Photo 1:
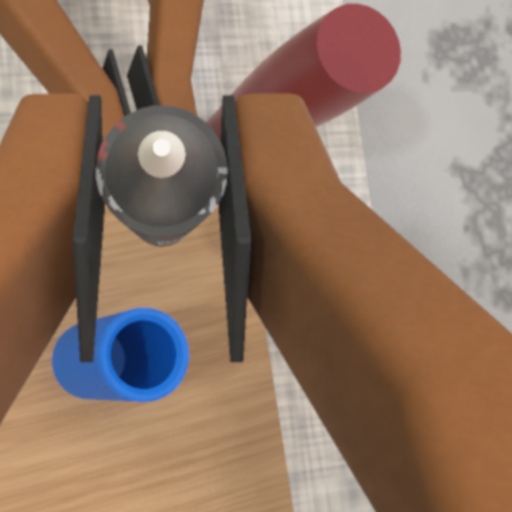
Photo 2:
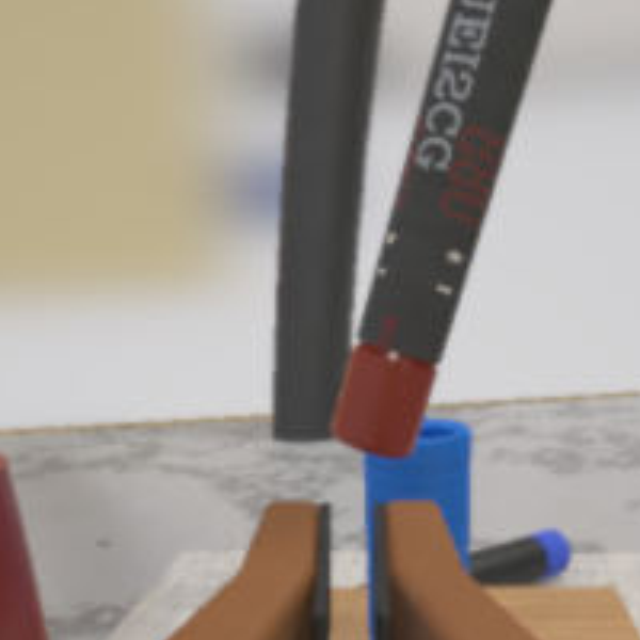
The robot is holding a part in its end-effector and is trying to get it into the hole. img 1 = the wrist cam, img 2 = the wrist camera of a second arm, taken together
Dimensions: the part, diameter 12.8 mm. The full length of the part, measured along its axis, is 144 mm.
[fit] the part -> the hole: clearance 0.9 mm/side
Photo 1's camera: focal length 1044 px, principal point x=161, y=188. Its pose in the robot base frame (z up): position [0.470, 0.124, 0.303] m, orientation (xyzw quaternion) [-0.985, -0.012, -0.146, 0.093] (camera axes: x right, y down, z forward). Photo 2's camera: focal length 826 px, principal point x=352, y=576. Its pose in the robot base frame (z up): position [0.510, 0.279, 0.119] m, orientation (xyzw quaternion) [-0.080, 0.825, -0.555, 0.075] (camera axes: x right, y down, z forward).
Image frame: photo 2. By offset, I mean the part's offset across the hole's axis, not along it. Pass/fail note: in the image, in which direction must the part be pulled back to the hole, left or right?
Right
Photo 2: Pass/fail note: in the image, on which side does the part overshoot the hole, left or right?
Left
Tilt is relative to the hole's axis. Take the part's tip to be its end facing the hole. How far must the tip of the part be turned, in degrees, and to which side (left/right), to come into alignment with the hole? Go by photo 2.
17.8 degrees, right
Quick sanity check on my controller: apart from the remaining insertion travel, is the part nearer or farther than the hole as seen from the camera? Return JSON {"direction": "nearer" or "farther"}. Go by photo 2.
{"direction": "nearer"}
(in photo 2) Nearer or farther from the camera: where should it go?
farther
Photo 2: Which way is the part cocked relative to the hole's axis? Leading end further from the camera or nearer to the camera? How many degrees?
4.3° nearer
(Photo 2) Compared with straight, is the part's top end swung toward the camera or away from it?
The top end is swung away from the camera.
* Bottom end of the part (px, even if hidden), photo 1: x=161, y=217
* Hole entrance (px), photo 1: x=145, y=354
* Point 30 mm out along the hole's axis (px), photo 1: x=189, y=349
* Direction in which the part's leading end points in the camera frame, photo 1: [0.00, 0.06, 1.00]
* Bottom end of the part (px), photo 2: x=370, y=447
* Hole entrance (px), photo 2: x=416, y=428
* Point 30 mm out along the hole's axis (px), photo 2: x=415, y=251
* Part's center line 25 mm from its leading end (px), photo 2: x=420, y=276
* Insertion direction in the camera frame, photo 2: [0.04, 0.93, 0.37]
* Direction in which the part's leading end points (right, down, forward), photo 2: [-0.27, 0.91, 0.31]
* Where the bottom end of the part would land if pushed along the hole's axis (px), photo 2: x=370, y=469
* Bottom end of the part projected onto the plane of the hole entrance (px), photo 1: x=157, y=219
